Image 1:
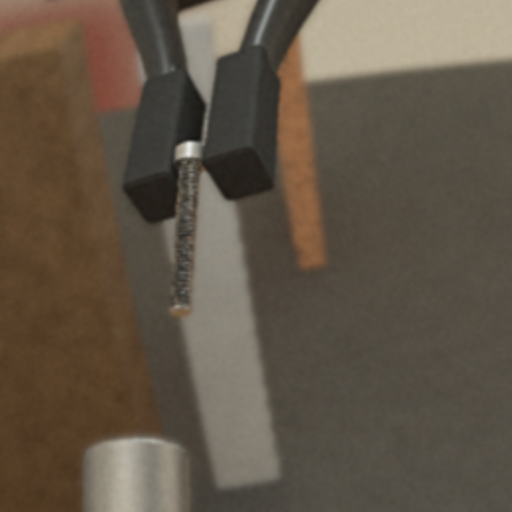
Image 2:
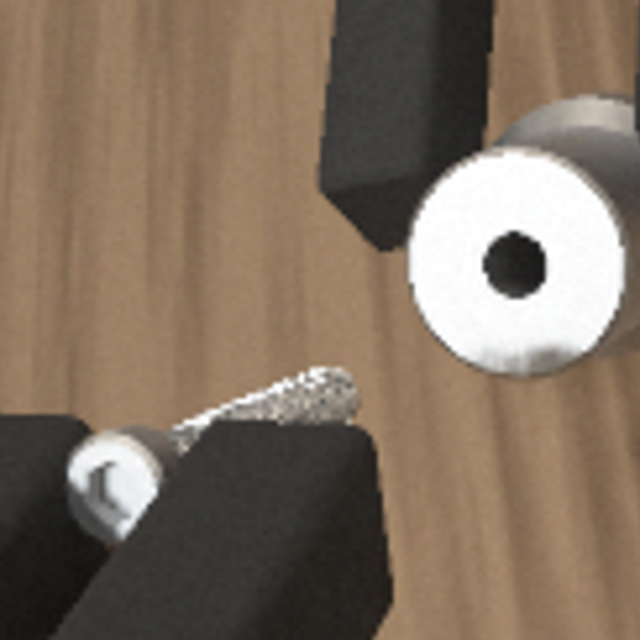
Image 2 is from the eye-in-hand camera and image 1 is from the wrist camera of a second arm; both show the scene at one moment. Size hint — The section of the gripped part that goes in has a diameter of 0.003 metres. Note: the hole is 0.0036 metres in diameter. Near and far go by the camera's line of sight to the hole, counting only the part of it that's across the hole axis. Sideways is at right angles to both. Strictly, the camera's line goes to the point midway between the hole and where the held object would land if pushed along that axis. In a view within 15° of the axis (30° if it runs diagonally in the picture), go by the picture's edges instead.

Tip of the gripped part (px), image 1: x=180, y=312
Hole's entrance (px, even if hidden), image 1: x=135, y=454
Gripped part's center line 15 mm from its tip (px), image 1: x=187, y=206
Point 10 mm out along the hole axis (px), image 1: x=135, y=373
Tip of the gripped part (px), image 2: x=332, y=396
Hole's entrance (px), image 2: x=515, y=265
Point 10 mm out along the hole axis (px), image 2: x=464, y=290
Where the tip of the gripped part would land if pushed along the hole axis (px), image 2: x=442, y=338
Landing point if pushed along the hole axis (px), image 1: x=182, y=457
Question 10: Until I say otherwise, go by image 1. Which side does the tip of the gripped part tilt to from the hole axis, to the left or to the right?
Left
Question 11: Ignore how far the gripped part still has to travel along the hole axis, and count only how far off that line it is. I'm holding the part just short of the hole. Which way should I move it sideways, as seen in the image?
Left.
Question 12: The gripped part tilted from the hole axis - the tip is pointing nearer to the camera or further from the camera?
Further
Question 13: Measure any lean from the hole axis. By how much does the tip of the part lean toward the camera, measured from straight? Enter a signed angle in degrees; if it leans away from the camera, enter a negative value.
-2.0°
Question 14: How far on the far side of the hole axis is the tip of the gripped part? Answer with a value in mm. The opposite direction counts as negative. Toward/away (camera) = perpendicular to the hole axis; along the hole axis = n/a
1
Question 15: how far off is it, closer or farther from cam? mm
farther, 1 mm
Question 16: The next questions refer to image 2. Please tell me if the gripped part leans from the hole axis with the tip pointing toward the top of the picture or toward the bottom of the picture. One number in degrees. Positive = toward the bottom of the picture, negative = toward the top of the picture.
1.8
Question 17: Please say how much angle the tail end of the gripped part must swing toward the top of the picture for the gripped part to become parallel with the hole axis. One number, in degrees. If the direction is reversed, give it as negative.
-1.8
